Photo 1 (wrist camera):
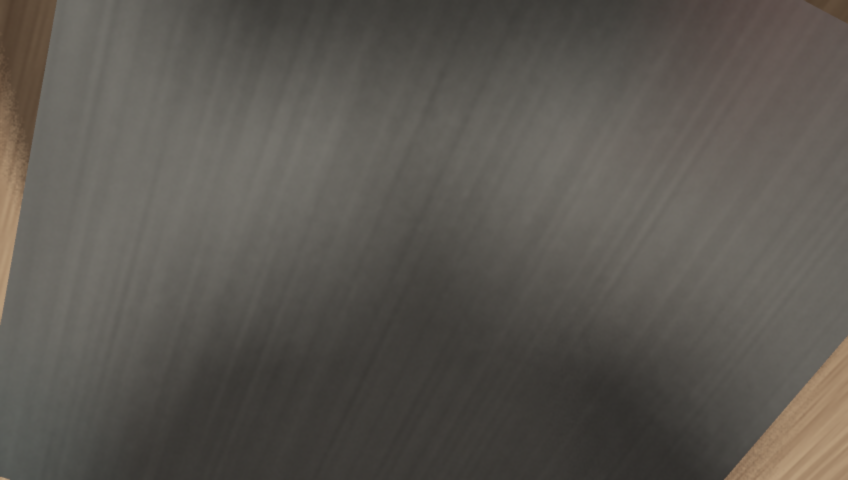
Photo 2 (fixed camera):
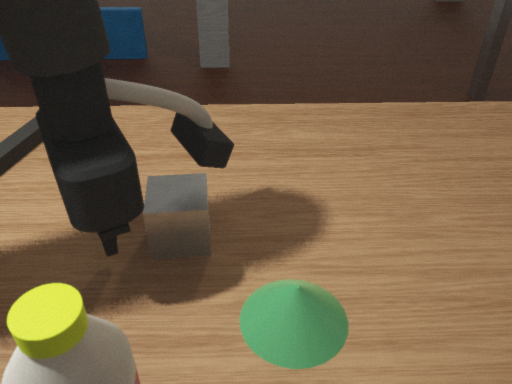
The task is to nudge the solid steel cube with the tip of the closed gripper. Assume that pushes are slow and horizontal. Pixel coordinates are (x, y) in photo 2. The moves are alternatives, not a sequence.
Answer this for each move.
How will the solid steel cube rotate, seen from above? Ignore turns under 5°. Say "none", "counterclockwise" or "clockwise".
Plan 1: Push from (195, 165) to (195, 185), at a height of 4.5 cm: clockwise
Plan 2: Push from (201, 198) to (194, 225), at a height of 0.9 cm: clockwise
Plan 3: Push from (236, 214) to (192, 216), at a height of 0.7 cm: counterclockwise
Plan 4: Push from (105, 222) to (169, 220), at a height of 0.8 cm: clockwise
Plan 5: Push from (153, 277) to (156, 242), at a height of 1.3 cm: clockwise
